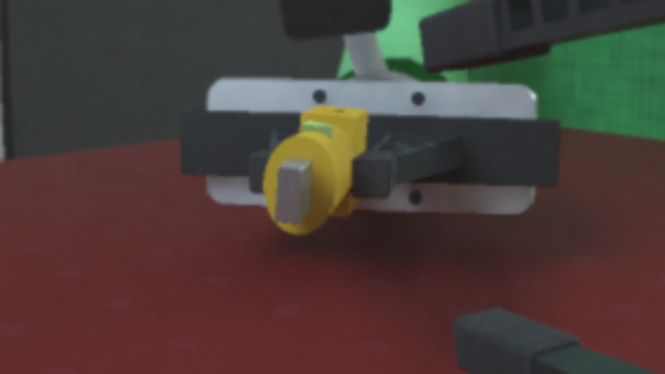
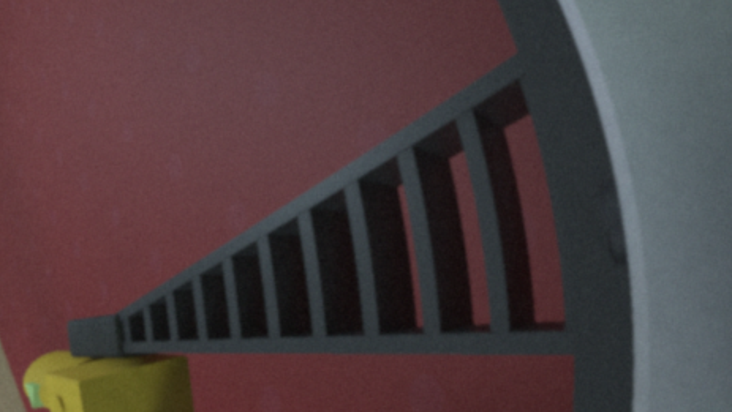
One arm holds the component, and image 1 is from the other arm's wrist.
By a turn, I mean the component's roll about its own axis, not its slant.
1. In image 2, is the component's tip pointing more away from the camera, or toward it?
Away
